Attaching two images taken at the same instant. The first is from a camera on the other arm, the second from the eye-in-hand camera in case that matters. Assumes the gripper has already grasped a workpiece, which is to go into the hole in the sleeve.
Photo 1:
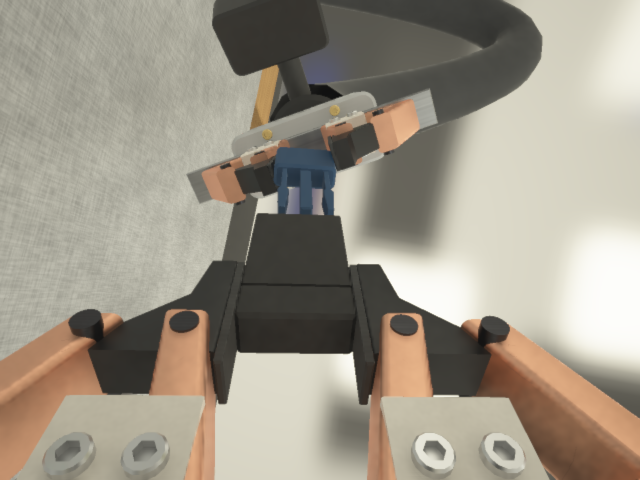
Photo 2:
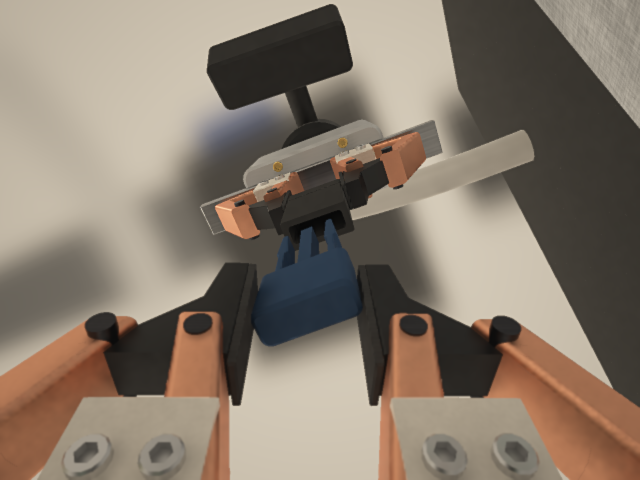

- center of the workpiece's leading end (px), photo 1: (306, 216)
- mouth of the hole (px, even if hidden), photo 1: (298, 231)
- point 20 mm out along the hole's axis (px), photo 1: (299, 198)
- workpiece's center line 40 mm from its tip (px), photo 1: (304, 164)
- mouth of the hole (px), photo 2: (317, 227)
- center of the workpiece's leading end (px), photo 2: (310, 236)
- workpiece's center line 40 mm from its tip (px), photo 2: (306, 299)
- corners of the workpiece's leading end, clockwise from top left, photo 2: (282, 237), (330, 218), (337, 235), (290, 253)
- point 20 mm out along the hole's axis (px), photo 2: (316, 249)
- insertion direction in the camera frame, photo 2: [0.00, -0.33, 0.94]
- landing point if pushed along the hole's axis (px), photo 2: (310, 228)
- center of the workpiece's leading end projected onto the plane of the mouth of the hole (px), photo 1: (306, 230)
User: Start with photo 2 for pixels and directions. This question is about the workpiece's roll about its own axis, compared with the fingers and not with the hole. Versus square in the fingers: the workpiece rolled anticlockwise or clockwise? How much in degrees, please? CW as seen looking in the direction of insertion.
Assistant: anticlockwise, 24°
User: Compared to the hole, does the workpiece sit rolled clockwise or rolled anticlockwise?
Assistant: anticlockwise
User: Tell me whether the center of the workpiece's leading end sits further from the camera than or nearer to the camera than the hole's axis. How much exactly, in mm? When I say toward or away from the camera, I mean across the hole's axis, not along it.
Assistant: further, 0.5 mm
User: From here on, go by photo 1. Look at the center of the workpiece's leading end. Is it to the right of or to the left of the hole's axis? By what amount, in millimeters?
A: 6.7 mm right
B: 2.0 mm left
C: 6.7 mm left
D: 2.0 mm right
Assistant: D
